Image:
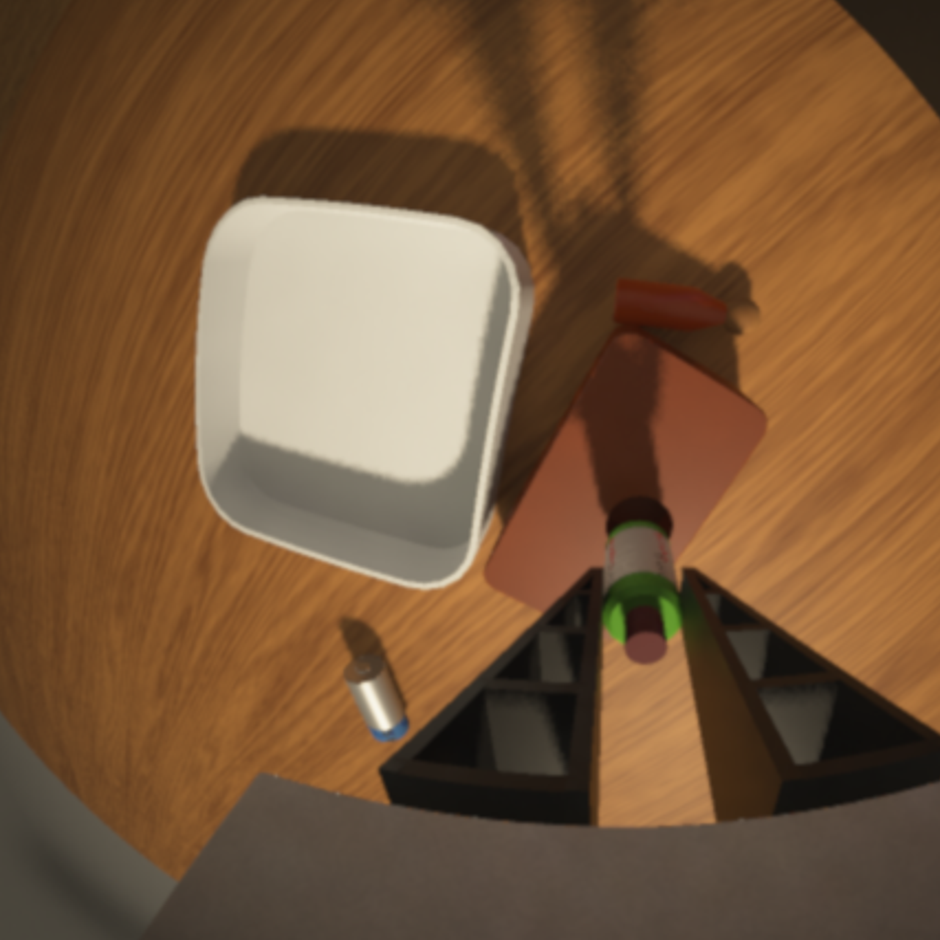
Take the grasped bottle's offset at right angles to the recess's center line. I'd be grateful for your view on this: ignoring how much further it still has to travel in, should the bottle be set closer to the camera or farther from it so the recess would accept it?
closer
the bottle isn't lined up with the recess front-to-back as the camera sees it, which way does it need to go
forward, toward the camera
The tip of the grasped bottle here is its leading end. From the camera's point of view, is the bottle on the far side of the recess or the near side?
The far side
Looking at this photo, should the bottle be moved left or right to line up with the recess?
It should be moved right.
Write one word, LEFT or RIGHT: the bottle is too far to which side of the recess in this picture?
LEFT
